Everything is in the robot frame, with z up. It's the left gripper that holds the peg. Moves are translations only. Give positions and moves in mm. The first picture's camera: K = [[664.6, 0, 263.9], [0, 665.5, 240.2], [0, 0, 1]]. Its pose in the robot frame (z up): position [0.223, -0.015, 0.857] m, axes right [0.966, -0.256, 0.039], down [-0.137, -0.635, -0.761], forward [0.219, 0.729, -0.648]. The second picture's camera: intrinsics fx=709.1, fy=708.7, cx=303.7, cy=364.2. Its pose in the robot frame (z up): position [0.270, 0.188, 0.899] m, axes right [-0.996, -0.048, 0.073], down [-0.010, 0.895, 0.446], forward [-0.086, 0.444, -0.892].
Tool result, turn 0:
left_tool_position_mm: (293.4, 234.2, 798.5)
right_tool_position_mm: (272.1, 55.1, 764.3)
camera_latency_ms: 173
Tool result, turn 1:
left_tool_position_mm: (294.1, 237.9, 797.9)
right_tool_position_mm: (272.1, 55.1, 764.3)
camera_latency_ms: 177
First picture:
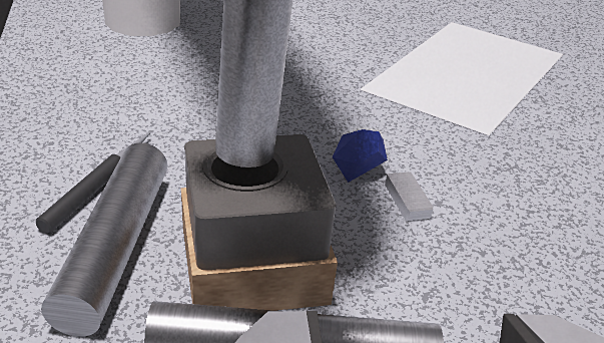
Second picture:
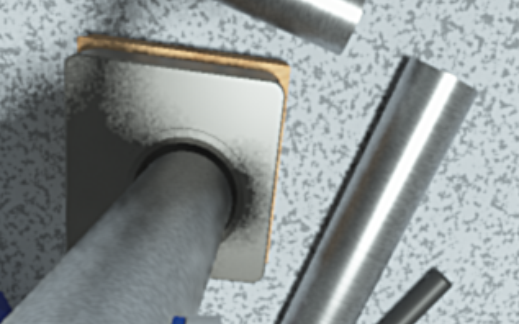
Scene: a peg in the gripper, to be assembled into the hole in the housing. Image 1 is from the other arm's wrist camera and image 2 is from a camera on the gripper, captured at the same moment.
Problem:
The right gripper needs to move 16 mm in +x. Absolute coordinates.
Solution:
(288.1, 55.1, 764.3)
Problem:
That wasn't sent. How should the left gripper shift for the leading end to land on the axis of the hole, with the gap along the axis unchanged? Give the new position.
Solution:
(294.9, 239.5, 797.9)
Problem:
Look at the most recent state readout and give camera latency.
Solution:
177 ms
